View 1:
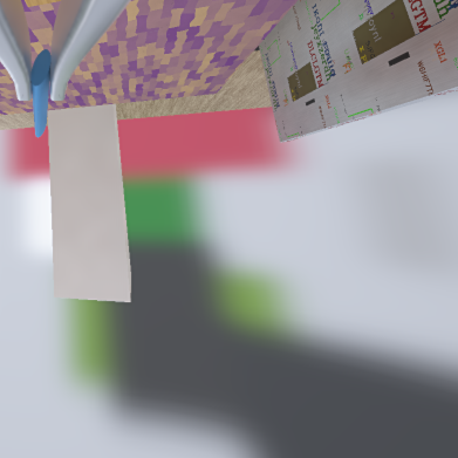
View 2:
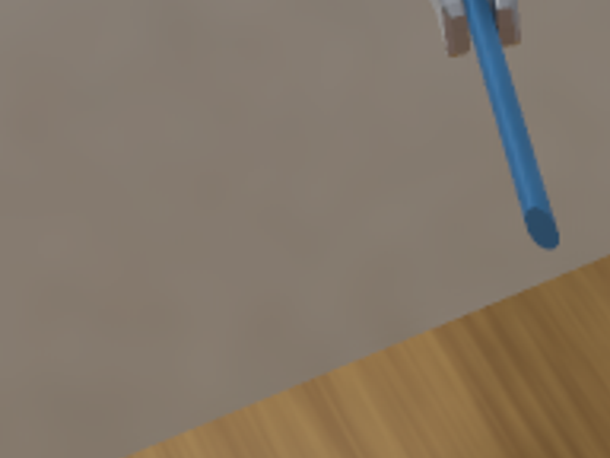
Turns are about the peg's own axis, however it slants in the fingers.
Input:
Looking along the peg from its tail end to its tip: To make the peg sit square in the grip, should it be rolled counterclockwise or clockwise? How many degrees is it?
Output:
Counterclockwise, 17°

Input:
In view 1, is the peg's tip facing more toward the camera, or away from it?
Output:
Away
